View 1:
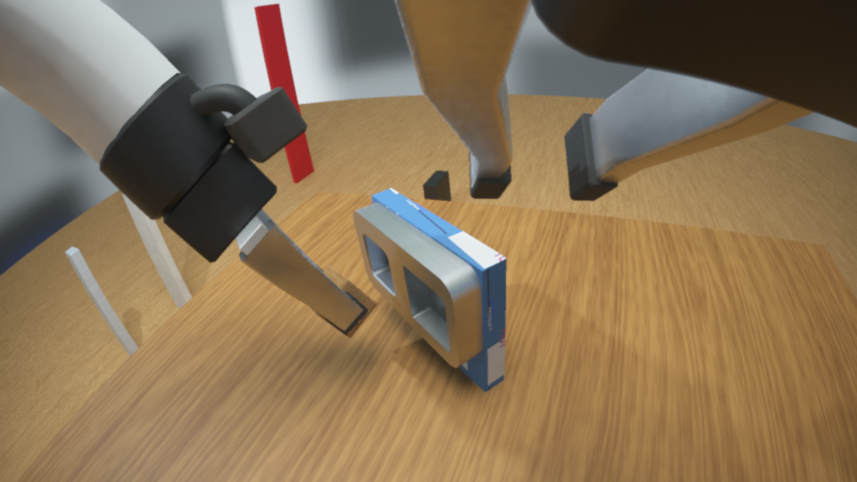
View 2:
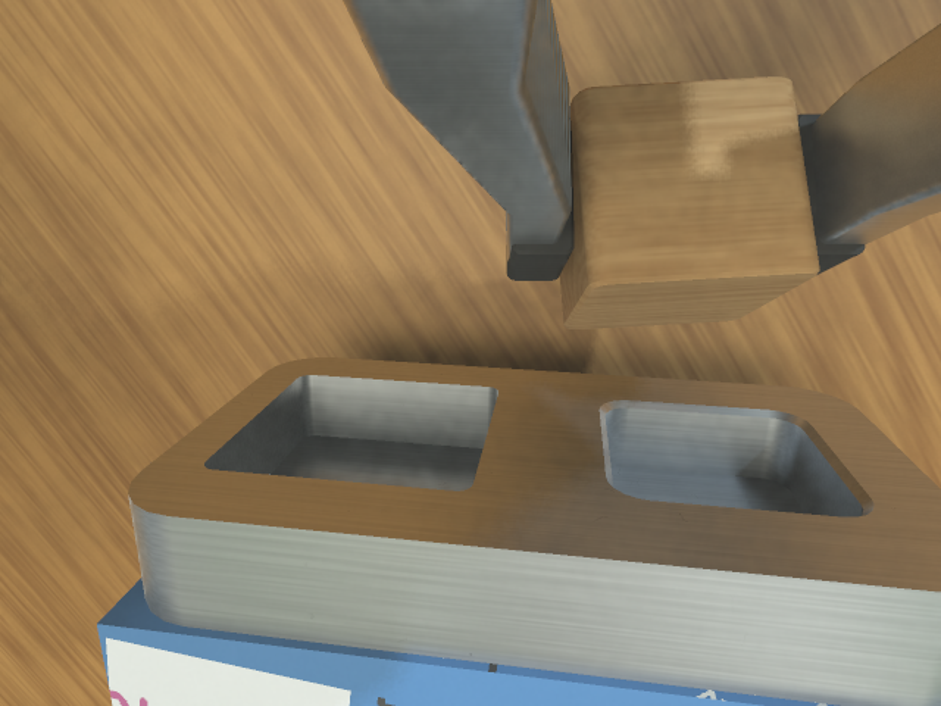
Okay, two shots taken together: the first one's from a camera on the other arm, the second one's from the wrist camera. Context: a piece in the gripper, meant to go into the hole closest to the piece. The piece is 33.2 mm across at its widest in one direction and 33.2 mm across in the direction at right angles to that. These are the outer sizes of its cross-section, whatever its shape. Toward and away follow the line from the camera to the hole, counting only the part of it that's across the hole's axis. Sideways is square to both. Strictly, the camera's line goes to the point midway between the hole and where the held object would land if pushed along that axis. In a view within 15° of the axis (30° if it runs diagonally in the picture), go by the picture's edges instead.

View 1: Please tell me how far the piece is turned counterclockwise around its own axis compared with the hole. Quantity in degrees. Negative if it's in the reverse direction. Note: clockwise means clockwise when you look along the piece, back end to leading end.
8
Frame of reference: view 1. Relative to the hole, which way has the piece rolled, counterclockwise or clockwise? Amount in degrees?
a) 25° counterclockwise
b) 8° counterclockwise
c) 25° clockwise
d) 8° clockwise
b
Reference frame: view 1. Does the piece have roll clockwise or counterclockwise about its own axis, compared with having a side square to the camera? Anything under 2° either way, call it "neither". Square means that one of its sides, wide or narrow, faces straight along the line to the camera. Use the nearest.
clockwise
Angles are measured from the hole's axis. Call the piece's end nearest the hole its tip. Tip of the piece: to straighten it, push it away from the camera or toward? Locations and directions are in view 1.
Away
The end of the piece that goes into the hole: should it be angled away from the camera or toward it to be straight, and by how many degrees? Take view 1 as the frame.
Away from the camera, 10°
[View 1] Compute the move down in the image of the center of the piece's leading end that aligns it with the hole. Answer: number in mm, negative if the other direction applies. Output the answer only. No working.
-5
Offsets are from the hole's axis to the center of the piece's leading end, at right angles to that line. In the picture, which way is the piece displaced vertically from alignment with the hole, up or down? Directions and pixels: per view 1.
Down
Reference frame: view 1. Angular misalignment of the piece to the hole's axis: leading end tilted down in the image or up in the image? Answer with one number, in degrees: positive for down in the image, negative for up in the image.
-26
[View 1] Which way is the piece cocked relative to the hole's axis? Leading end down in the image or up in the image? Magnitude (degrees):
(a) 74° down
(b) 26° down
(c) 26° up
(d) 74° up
c
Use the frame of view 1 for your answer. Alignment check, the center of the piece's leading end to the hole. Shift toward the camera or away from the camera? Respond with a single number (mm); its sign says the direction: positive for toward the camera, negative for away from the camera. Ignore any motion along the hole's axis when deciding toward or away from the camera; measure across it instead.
-9
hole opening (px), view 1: [378, 264]
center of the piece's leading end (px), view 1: [352, 284]
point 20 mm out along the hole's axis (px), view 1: [354, 275]
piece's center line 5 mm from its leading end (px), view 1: [348, 289]
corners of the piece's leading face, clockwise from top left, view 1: [328, 264], [347, 278], [378, 304], [357, 288]
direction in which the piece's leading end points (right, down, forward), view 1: [0.60, -0.77, 0.23]
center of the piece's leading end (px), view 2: [675, 305]
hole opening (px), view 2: [717, 448]
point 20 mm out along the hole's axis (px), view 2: [733, 340]
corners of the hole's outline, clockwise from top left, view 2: [604, 400], [796, 414], [877, 515], [615, 493]
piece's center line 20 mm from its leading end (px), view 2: [663, 190]
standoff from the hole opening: 26 mm
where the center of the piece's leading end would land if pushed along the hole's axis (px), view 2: [659, 448]
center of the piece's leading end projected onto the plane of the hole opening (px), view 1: [384, 269]
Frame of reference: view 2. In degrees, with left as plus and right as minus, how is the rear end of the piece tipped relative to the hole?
+13°
